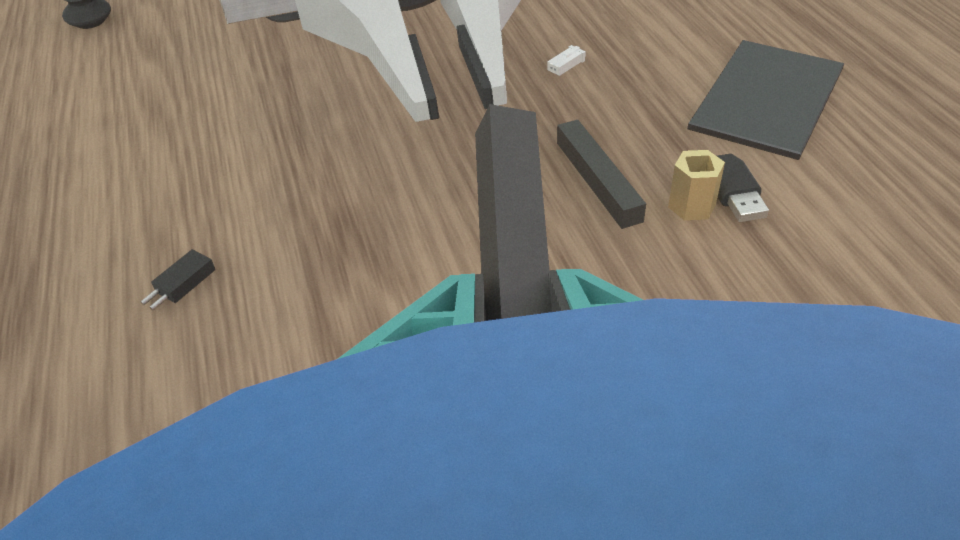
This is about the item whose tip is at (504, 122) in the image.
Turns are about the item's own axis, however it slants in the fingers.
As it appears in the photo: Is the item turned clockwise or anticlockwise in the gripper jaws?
Clockwise
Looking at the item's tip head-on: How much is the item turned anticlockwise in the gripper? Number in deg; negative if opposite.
19
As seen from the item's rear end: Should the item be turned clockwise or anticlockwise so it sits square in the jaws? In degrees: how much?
Anticlockwise, 19°
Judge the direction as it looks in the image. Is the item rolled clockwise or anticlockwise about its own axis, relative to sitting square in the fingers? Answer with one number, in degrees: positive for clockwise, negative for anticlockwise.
19
